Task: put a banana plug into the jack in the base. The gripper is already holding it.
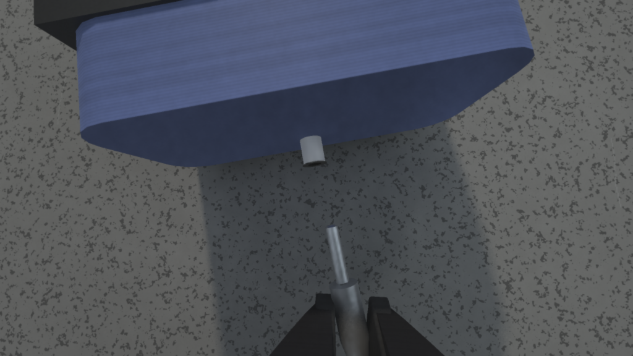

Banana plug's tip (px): [330, 224]
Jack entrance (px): [314, 164]
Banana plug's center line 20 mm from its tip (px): [344, 290]
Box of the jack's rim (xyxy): [308, 162, 321, 165]
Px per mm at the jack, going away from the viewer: 0.5
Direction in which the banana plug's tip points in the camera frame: [-0.20, -0.97, 0.11]
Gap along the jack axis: 20.5 mm
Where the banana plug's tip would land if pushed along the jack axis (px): [319, 162]

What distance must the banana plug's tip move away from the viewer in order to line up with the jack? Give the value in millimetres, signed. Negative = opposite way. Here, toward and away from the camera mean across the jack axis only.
2.2

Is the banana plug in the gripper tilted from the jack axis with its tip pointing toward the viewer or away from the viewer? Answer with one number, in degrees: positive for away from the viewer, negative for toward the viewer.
-1

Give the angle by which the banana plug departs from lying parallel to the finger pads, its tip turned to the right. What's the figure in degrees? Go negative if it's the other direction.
-14
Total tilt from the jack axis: 2 degrees
